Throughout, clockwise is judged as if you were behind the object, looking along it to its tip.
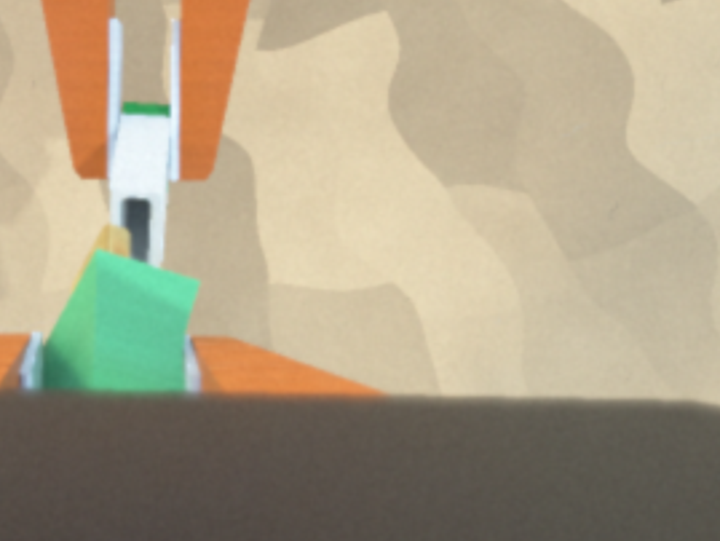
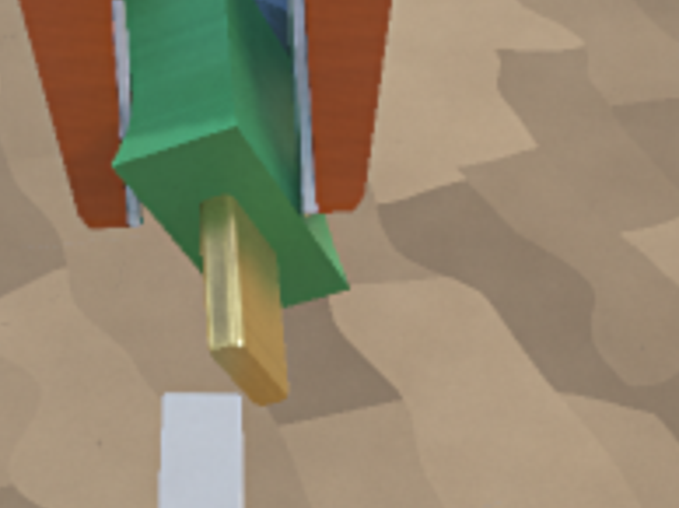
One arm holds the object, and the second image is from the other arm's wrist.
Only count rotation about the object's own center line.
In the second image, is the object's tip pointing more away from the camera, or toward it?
toward

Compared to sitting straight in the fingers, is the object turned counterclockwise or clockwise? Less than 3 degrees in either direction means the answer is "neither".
clockwise

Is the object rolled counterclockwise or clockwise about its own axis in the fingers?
clockwise
